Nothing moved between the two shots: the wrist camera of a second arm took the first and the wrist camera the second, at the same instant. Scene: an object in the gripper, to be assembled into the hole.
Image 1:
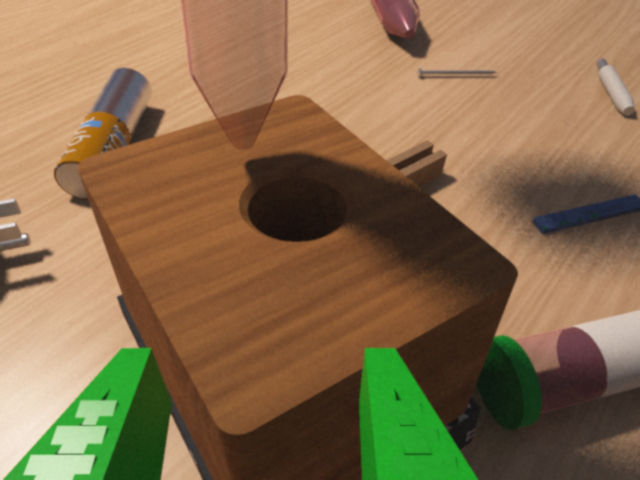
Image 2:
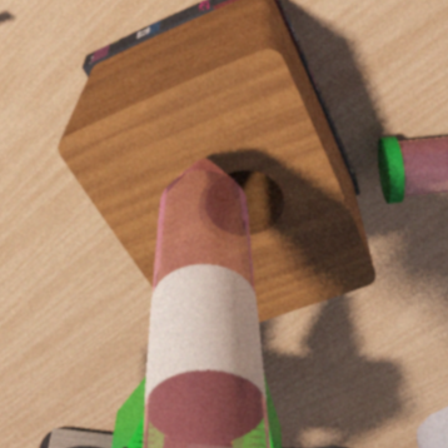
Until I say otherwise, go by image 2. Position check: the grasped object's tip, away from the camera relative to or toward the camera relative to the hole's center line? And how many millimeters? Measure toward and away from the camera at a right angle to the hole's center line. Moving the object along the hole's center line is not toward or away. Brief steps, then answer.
Image 2: leading end at (203, 167), hole at (244, 207)
Image 1: leading end at (242, 143), hole at (297, 201)
Let g be the gap along the axis, d the offset away from image 2's camera, and s the offset to the right in image 2
s ≈ -12.5 mm
In image 2 it looks -12.0 mm out along the axis: 0.57 g + 0.82 d + 0.04 s = -12.0
In image 1 it looks 15.4 mm out along the axis: 0.77 g - 0.64 d + 0.05 s = 15.4
Solving: g = 5.8 mm, d = -18.1 mm
Answer: Toward, 18.1 mm
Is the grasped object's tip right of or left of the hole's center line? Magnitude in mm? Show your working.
Leading end at (203, 167), hole at (244, 207)
Gap along the axis ≈ 5.9 mm
Pushed straight in, it lands at (204, 156)
Its miss has a component of 41.6 px left
Scale that way ≈ 3.32 px/mm
Offset = 41.6 / 3.32 = 12.5 mm
Answer: Left, 12.5 mm
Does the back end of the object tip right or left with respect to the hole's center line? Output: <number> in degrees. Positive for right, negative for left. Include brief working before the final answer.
Leading end at (203, 167)
50 mm back along its center line: (203, 281)
If it were straight, that would be at (195, 282)
The difference has a component of 7.8 px right
At about 4.39 px/mm, that's 7.8 / 4.39 = 1.8 mm
Its back end leans asin(1.8 / 50) = 2° that way, so its leading end points left
Answer: +2
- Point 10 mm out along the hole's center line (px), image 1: (296, 168)
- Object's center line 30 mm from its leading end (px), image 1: (236, 29)
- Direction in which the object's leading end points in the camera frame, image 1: [-0.05, 0.73, 0.68]
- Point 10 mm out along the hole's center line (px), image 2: (245, 226)
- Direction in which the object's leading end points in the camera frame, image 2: [-0.09, -0.65, 0.75]
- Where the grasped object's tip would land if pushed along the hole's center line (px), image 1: (244, 161)
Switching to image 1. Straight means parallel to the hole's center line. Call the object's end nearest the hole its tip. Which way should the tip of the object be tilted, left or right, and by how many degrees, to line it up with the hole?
Right, 2 degrees
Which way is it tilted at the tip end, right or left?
left
